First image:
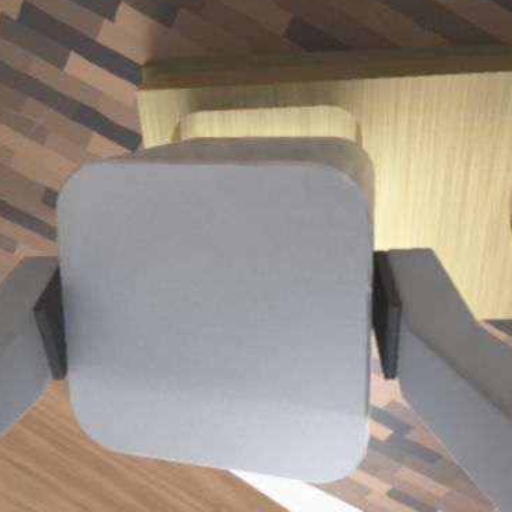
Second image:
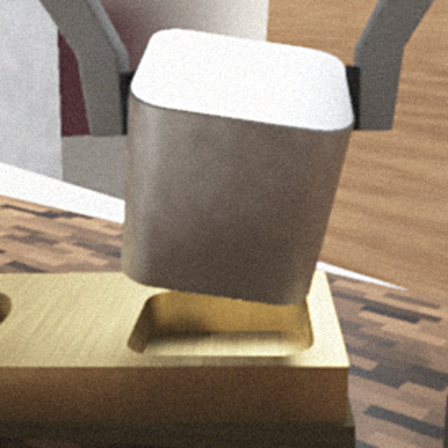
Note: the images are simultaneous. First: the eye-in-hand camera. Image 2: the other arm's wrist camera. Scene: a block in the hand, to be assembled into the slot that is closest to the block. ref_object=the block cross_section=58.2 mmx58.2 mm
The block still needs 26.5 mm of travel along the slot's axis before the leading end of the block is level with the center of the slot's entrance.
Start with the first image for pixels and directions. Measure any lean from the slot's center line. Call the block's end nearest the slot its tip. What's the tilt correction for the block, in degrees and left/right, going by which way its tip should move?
11.1° left
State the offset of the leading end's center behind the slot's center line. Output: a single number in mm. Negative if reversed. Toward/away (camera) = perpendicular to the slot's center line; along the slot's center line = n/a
0
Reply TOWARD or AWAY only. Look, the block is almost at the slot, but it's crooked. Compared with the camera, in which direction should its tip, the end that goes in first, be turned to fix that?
TOWARD
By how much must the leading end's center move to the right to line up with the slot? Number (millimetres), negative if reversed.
0
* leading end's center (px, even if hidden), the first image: (266, 240)
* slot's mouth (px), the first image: (267, 195)
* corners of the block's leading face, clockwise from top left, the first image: (167, 139), (373, 138), (370, 346), (175, 328)
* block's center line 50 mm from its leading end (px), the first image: (214, 308)
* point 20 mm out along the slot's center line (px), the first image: (266, 228)
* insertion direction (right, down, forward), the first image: [0.07, -0.45, 0.89]
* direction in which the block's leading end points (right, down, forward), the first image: [0.26, -0.15, 0.95]
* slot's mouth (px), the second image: (223, 318)
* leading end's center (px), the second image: (220, 243)
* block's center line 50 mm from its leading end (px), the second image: (242, 96)
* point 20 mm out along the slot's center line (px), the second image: (221, 262)
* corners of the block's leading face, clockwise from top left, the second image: (146, 187), (304, 210), (309, 310), (117, 283)
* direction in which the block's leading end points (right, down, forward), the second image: [-0.13, 0.77, 0.62]
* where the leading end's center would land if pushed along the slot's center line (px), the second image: (222, 318)
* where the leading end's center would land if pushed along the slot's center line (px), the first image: (268, 195)
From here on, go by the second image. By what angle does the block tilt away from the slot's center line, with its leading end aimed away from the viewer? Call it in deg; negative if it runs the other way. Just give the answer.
18.7
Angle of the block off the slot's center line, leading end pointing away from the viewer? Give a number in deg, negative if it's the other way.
18.7
